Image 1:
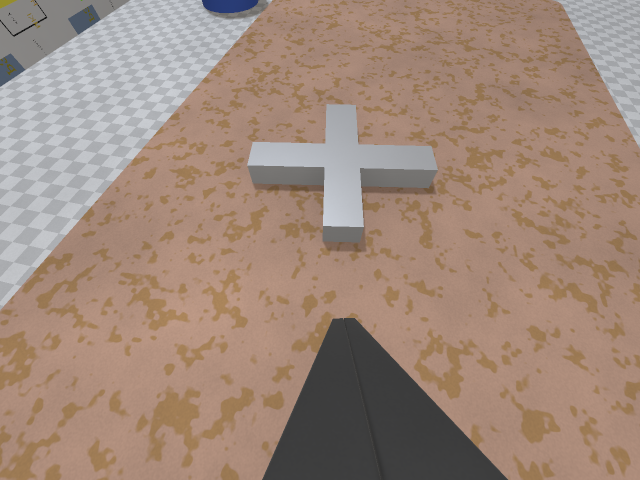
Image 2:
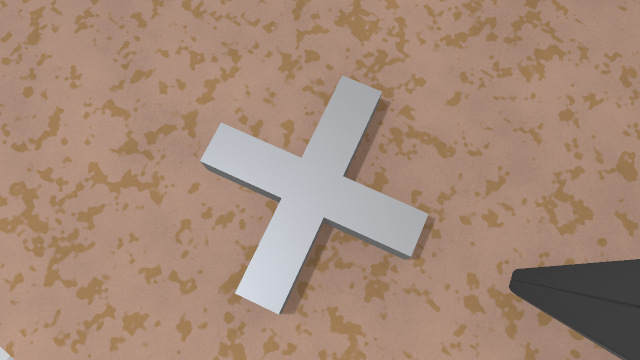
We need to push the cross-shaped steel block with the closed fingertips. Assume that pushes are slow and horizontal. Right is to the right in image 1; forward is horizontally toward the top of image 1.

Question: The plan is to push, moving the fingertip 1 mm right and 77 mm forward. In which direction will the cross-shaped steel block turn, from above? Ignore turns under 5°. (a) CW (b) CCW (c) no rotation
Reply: c

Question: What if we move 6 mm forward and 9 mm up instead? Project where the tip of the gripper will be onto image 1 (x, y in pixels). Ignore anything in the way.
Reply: [344, 302]
